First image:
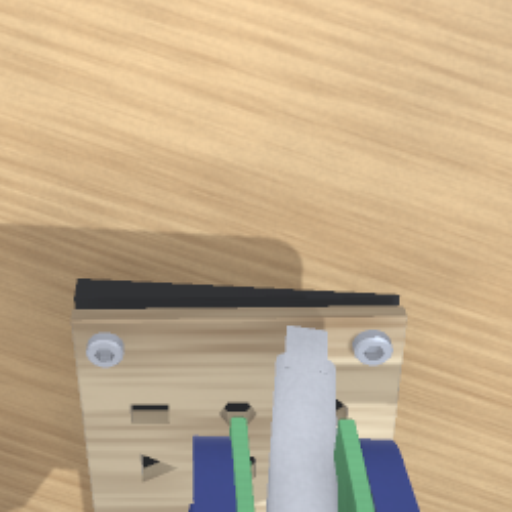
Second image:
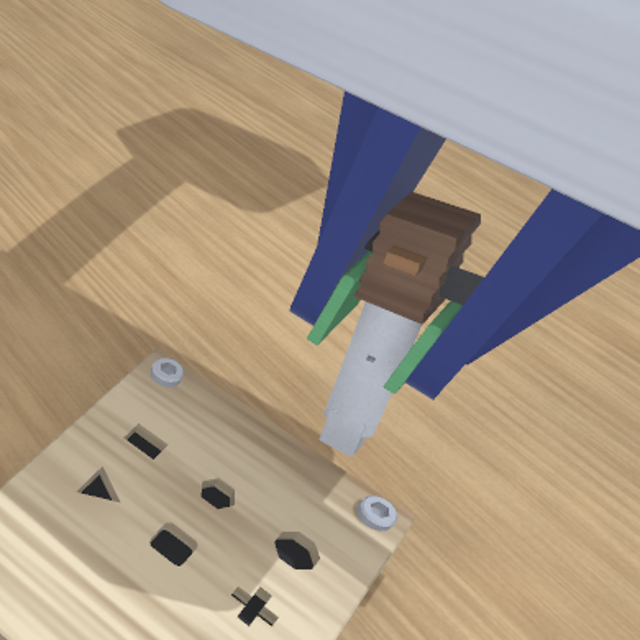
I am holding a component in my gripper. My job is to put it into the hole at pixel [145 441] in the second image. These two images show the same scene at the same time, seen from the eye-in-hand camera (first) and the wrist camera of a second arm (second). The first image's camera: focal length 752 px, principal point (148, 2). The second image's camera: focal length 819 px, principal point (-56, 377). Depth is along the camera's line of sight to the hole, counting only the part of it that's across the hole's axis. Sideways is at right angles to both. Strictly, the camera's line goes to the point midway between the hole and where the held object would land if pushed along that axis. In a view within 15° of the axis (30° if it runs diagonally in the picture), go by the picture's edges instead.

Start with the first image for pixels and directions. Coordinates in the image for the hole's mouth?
(149, 414)
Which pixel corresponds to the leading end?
(306, 337)
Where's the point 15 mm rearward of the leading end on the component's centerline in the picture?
(304, 422)
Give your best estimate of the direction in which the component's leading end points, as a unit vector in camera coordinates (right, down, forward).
[0.21, -0.39, 0.90]
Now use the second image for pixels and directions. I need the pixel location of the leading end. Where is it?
(340, 442)
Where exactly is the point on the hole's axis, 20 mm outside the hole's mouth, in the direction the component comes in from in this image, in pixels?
(177, 370)
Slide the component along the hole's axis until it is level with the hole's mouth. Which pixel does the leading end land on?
(330, 456)
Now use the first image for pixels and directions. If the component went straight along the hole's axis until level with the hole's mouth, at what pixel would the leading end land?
(302, 316)
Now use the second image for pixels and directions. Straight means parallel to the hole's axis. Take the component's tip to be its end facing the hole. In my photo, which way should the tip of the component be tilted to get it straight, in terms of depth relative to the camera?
Away from the camera
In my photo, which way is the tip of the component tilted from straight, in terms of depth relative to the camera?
Toward the camera
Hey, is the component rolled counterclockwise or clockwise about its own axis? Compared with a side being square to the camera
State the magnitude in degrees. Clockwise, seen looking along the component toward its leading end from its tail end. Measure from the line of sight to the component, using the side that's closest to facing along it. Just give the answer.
12° clockwise
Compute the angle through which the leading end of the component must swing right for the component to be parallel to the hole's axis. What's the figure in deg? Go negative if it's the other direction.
-10
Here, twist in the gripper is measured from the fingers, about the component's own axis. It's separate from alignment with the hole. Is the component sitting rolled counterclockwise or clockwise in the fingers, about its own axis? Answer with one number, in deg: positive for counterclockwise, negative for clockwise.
0
